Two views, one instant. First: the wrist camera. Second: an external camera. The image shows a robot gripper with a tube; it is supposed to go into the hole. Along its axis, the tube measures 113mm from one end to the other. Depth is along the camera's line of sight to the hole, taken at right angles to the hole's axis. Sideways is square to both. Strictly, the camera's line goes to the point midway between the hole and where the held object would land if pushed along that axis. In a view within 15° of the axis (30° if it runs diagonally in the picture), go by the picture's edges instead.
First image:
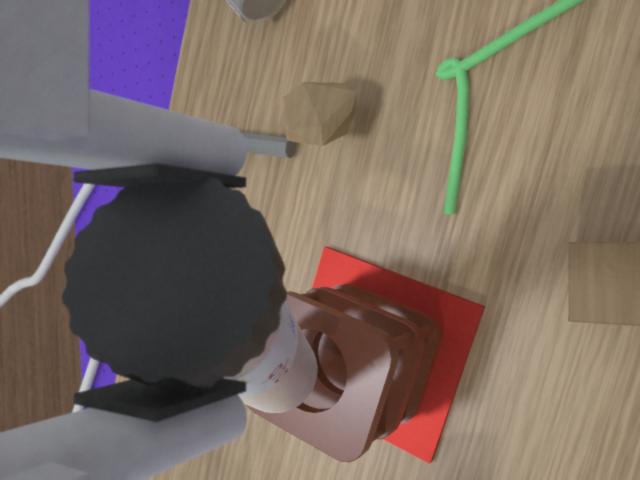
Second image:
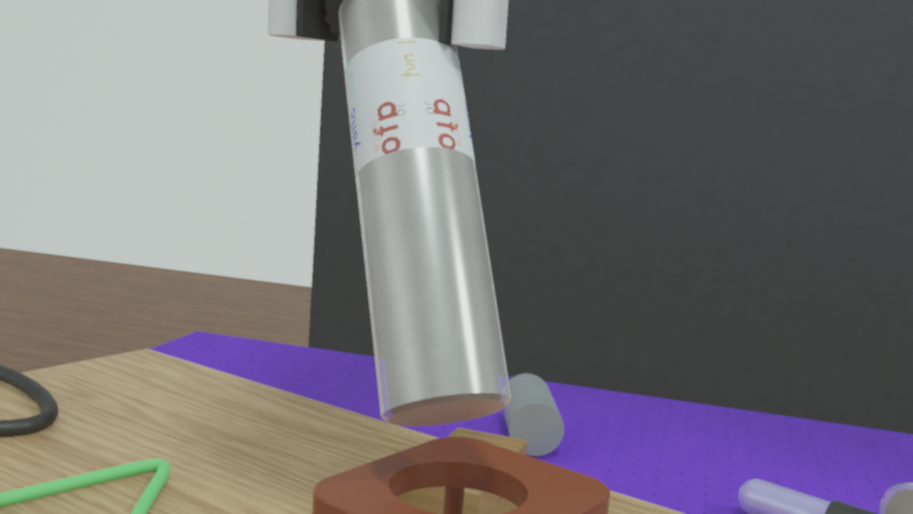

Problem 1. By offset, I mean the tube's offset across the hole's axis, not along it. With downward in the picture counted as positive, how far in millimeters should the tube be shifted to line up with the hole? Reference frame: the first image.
+4 mm

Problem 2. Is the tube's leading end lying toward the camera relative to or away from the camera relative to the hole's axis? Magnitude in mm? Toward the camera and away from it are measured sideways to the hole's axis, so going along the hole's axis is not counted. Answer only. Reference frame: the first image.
Away, 2 mm

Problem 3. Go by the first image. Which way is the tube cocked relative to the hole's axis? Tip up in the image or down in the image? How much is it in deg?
Down, 9.9°

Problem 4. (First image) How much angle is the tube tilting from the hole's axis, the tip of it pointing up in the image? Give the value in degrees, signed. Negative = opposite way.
-9.9

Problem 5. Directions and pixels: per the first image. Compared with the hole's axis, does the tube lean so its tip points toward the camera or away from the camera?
Away
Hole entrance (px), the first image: (309, 370)
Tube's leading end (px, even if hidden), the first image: (276, 370)
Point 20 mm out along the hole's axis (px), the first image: (279, 382)
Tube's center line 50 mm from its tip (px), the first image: (247, 343)
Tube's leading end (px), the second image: (447, 413)
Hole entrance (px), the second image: (458, 487)
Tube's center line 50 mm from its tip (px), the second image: (419, 198)
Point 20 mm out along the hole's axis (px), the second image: (465, 397)
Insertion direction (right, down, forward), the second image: [-0.07, 0.99, 0.14]
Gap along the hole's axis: 17 mm
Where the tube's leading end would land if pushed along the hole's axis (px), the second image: (441, 489)
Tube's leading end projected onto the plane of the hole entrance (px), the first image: (302, 362)

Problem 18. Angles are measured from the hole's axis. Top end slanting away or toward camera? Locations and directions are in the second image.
away

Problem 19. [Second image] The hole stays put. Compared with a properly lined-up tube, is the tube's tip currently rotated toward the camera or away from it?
The tip is rotated 28.5° toward the camera.
